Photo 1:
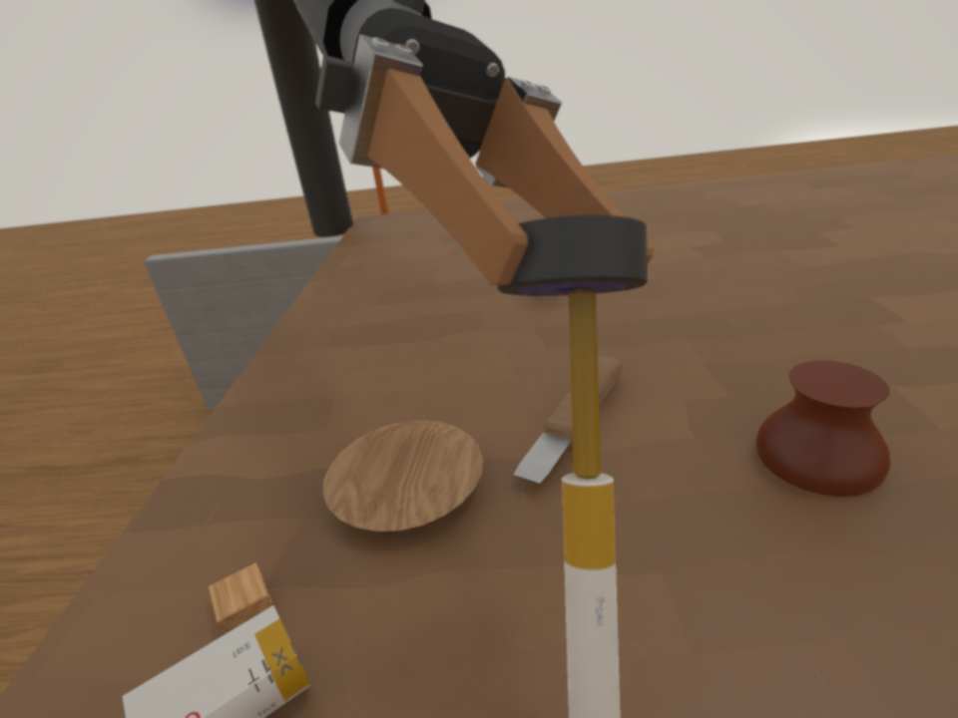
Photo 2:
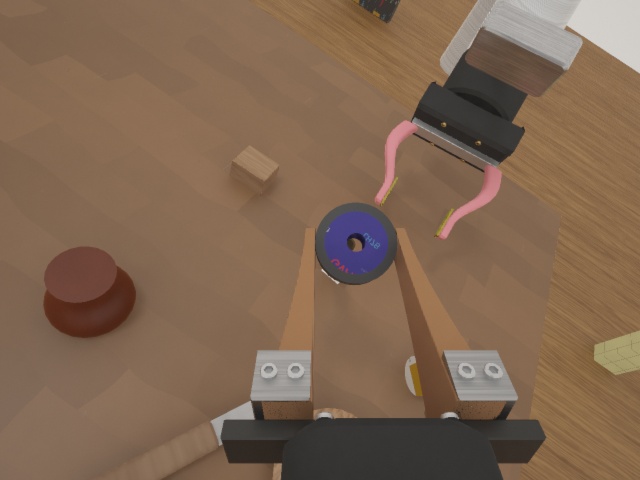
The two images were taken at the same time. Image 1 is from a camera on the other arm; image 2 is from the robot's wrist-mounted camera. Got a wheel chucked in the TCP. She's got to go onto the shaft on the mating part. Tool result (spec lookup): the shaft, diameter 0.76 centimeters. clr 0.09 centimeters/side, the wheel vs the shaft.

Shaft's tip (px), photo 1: (581, 289)
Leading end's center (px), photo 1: (570, 289)
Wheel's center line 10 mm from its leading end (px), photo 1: (569, 253)
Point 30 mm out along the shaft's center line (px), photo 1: (578, 182)
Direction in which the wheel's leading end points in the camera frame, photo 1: [0.03, 1.00, 0.02]
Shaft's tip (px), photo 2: (348, 244)
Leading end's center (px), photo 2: (353, 247)
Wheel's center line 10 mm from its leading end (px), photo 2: (355, 244)
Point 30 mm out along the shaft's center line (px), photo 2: (353, 234)
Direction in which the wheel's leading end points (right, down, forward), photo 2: [0.00, 0.17, 0.98]
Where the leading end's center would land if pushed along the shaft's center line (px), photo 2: (353, 247)
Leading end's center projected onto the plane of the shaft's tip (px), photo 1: (570, 290)
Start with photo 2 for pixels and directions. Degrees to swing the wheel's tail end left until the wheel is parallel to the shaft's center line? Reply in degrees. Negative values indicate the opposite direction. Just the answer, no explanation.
0
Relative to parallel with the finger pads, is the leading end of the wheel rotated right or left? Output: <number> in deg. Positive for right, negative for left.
0
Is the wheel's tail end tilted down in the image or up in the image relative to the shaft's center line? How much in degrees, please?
0°
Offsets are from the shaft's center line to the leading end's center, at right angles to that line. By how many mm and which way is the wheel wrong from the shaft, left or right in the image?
2.6 mm right
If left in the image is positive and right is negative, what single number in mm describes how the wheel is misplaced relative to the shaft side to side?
-2.6 mm
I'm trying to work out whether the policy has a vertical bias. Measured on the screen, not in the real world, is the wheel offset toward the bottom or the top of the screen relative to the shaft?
Bottom
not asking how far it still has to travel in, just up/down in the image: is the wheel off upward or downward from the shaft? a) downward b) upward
a
